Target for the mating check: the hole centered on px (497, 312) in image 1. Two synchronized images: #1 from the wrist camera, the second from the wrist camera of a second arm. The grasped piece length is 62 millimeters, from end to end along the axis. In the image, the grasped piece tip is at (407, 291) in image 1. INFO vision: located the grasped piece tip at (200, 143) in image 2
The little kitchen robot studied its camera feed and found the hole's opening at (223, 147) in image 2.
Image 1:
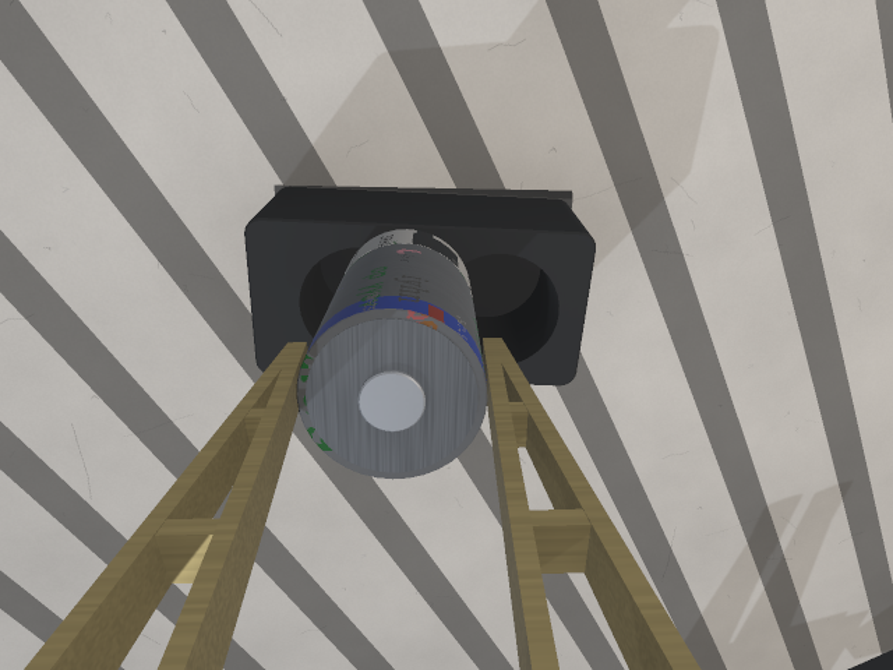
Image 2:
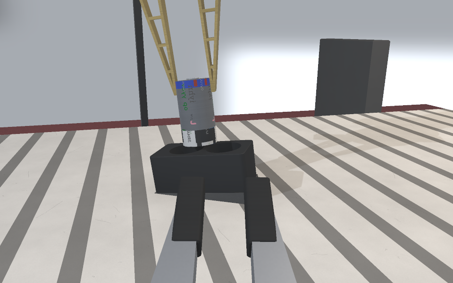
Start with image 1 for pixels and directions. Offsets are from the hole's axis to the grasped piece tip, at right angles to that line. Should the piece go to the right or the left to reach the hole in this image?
The right

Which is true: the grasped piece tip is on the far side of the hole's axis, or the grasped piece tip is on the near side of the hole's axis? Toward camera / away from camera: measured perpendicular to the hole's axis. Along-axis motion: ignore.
Near side

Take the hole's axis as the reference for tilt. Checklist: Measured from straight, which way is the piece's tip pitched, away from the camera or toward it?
The tip is pitched 4° away from the camera.

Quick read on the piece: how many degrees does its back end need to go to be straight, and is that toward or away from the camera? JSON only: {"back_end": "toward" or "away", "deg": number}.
{"back_end": "away", "deg": 4}
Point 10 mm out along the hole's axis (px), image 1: (501, 328)
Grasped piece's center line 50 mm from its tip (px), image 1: (395, 372)
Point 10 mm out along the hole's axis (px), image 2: (222, 136)
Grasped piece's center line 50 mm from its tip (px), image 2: (194, 91)
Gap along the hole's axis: 3.1 mm
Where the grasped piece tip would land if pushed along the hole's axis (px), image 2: (200, 146)
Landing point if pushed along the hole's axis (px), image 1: (407, 286)

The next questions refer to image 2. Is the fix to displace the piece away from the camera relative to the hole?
No
